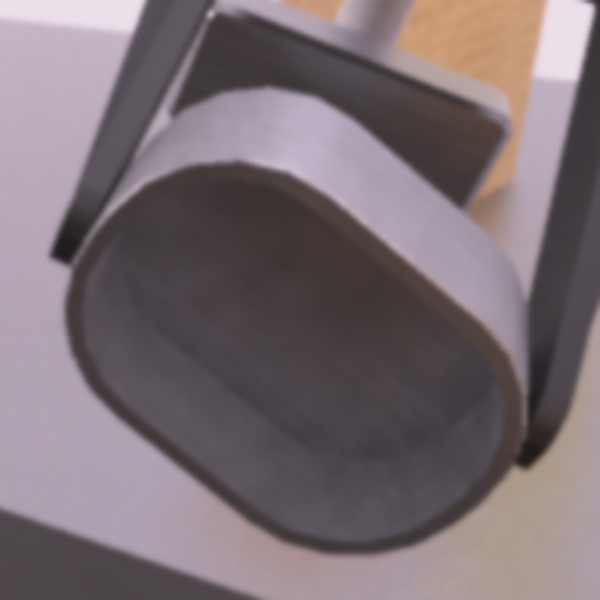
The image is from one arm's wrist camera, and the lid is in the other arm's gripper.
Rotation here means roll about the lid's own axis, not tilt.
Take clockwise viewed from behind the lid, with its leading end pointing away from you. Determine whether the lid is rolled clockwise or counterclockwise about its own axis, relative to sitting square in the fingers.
counterclockwise
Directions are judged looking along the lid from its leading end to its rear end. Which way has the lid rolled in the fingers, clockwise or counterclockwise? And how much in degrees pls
clockwise, 16°
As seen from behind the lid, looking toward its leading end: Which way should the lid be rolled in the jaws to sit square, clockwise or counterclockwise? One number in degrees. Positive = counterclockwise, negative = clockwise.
-16
